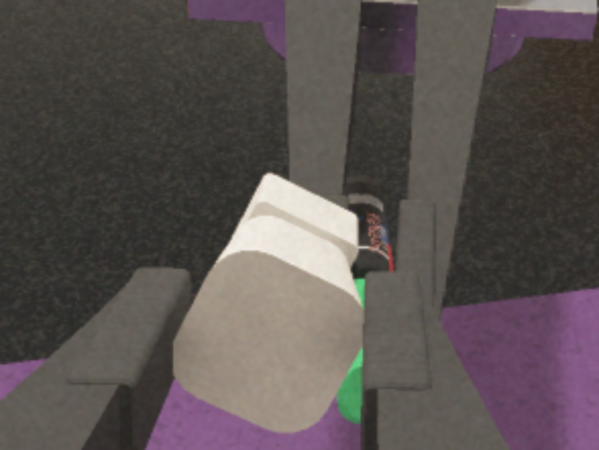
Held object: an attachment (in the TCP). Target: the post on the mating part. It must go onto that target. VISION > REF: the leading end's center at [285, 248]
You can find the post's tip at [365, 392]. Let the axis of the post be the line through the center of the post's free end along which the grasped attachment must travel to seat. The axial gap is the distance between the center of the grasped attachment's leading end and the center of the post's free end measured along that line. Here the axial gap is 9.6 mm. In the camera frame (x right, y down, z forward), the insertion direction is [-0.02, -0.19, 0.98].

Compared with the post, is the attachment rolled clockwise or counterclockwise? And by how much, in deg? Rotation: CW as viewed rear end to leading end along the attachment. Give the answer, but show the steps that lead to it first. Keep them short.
Across its leading end, its midline runs from [238, 225] to [331, 270]
Matched to the post, that would run from [233, 247] to [336, 248]
So it's rolled about 27° clockwise
=> Clockwise, 27°
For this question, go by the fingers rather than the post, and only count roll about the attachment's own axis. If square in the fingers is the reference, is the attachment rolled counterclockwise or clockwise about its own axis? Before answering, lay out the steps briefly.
Across its leading end, its midline runs from [238, 225] to [331, 270]
Square in the fingers, that would run from [233, 247] to [336, 248]
So it's rolled about 27° clockwise
=> Clockwise
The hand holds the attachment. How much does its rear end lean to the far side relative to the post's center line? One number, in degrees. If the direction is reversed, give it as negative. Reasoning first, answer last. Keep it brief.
Leading end at [285, 248]
30 mm back along its center line: [273, 316]
If it were straight, that would be at [273, 308]
The difference has a component of 8.0 px to the far side
At about 6.39 px/mm, that's 8.0 / 6.39 = 1.3 mm
Its rear end leans asin(1.3 / 30) = 2° that way, so its leading end points to the near side
=> 2
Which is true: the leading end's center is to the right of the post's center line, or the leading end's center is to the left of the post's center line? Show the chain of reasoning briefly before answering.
Leading end at [285, 248], post at [365, 392]
Gap along the axis ≈ 9.6 mm
Pushed straight on, it lands at [288, 232]
Its miss has a component of 85.7 px left
Scale that way ≈ 5.36 px/mm
Offset = 85.7 / 5.36 = 16.0 mm
=> Left
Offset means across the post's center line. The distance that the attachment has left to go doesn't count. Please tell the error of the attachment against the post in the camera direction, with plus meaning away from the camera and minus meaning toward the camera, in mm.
-30.8 mm
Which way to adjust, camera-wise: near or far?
Far.
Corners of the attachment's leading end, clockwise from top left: [266, 170], [360, 216], [303, 322], [210, 279]
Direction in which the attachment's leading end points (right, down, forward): [-0.02, -0.23, 0.97]
